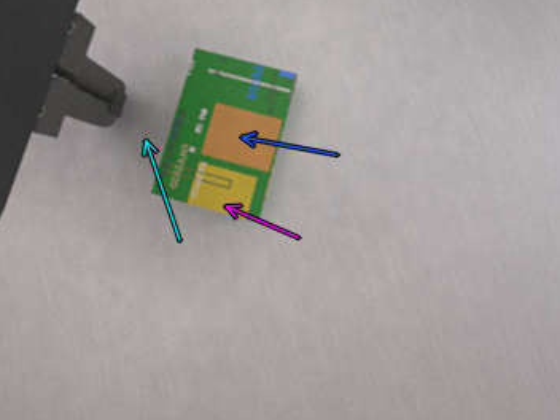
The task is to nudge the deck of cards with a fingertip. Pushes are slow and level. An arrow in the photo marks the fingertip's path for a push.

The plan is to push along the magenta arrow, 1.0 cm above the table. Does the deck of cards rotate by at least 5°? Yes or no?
Yes
